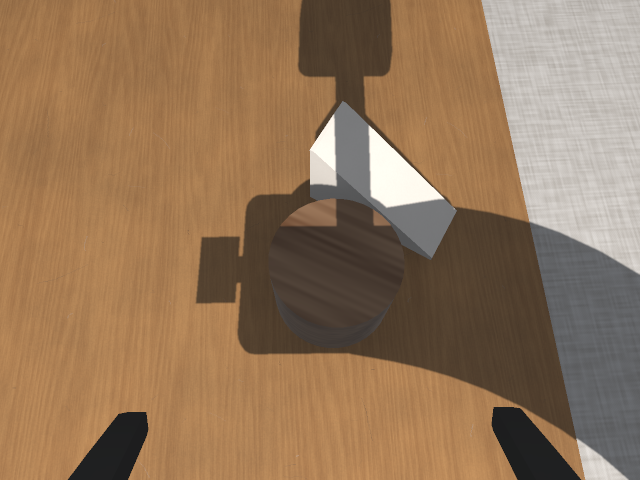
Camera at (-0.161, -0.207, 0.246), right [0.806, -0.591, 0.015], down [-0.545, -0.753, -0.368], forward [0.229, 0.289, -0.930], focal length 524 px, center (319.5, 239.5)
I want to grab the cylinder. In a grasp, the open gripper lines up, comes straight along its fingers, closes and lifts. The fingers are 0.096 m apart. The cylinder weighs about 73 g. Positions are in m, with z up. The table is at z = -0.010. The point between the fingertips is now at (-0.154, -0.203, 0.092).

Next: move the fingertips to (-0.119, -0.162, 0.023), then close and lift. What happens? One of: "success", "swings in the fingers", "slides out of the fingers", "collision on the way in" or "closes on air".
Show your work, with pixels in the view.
Open fingertips: (218, 299) and (437, 297)
Their height above the table: 0.033 m
Way in: clear.
The fingers overlap it by 0.021 m from their tips.
Width at the pads: 0.052 m
Once gripped, the pads press on it about 25° from head-on.
Weight: about 73 g
Center of mass: (334, 276)
The pads can hold that.
Answer: success

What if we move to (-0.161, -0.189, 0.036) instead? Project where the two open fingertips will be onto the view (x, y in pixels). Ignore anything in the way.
(156, 407) and (407, 404)
